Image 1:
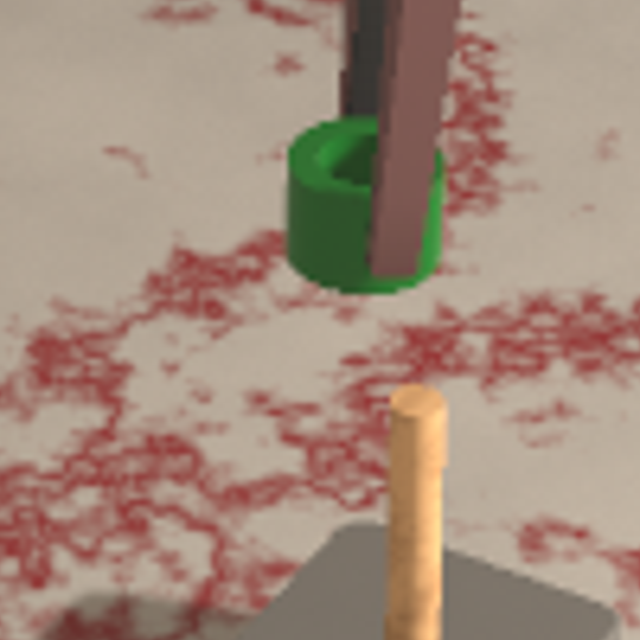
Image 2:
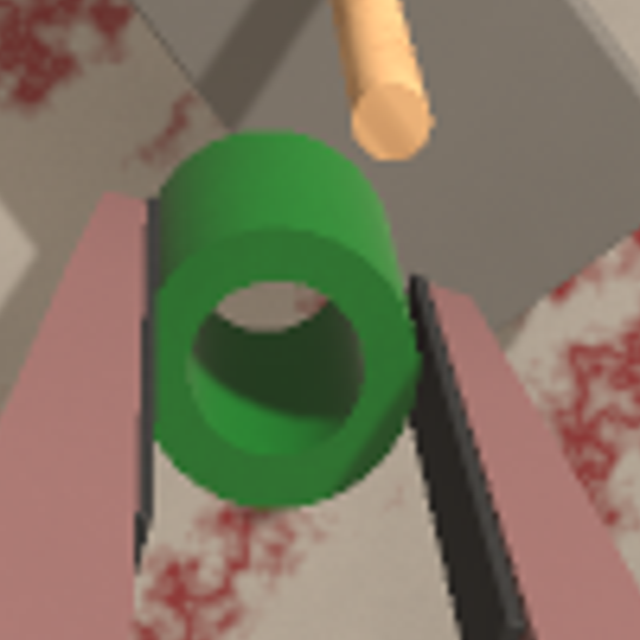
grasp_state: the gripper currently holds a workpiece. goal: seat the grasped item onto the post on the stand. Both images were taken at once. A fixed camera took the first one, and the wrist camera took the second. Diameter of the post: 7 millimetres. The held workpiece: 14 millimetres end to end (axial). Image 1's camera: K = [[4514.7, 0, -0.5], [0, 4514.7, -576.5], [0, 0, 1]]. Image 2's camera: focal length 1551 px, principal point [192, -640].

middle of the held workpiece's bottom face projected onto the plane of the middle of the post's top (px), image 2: [259, 147]
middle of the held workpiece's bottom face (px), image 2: [266, 252]
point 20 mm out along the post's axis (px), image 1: [419, 267]

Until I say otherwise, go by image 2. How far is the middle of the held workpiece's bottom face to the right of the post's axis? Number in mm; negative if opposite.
-12

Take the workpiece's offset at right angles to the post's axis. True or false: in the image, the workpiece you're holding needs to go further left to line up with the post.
False
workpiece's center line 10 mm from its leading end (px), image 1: [365, 186]
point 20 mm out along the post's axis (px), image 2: [422, 257]
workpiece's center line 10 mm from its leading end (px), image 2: [273, 332]

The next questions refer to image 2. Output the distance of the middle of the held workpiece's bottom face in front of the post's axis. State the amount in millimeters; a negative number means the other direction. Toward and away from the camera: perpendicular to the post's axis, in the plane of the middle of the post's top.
-1
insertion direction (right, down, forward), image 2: [0.01, -0.03, 1.00]
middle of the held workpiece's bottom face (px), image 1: [362, 253]
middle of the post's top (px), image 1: [417, 400]

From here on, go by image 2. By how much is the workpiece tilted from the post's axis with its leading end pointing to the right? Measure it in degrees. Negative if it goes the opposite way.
-1
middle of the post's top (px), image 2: [391, 122]
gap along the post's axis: 16 mm
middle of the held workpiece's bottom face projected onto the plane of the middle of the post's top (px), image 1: [360, 355]
